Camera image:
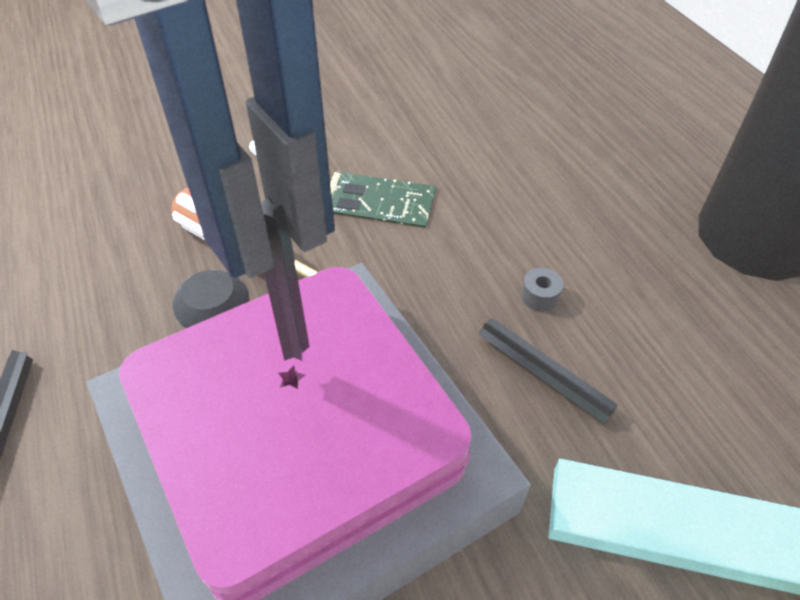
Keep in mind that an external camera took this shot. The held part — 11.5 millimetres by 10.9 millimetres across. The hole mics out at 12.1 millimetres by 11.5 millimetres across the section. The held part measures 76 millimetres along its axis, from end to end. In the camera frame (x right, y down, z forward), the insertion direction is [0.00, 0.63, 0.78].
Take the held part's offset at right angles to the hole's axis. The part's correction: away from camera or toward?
Toward the camera.

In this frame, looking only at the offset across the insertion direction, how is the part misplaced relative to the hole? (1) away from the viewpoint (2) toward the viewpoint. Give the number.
1

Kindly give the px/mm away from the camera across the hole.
2.1

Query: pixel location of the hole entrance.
(291, 377)

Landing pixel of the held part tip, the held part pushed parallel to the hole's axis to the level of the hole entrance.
(299, 372)

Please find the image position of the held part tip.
(294, 351)

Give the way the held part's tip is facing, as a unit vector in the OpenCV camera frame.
[0.00, 0.63, 0.78]

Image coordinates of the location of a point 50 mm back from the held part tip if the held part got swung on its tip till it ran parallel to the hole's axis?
(277, 266)

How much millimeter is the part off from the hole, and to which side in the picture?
3.6 mm to the right
